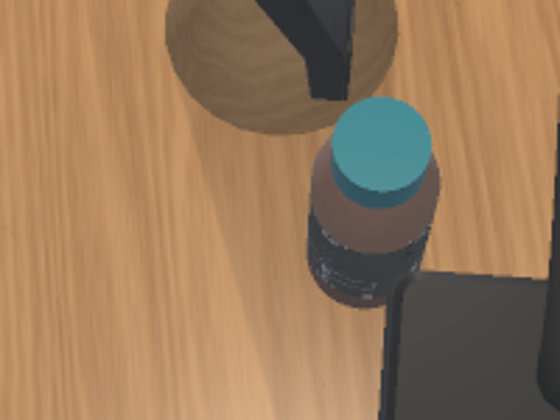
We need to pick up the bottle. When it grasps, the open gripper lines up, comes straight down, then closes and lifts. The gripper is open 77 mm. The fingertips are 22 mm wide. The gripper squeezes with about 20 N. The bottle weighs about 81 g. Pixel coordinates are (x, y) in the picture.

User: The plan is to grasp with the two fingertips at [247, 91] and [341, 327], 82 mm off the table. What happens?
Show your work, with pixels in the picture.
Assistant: Way in: clear.
The fingers overlap it by 8 mm from their tips.
They meet a corner or a slope.
That's too steep for friction to hold.
Answer: It slips out as the fingers close.
